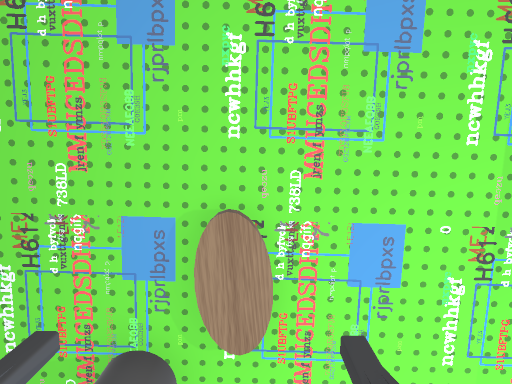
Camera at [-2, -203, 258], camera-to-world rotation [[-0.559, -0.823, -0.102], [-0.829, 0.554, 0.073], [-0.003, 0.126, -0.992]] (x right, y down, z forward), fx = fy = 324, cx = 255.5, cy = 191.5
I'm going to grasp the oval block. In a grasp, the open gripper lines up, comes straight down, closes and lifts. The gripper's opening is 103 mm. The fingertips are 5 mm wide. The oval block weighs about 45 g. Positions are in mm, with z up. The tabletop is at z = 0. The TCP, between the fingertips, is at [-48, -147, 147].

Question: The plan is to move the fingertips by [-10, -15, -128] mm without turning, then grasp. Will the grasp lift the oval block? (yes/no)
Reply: no

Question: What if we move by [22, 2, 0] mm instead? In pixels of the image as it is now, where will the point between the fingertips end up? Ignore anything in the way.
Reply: [161, 298]

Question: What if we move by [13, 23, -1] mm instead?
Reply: [129, 345]

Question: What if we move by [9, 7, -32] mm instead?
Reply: [189, 295]

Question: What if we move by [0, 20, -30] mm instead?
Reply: [176, 327]

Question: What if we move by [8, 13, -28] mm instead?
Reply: [176, 307]

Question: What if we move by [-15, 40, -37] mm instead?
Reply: [164, 364]

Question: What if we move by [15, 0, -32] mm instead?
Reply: [193, 276]
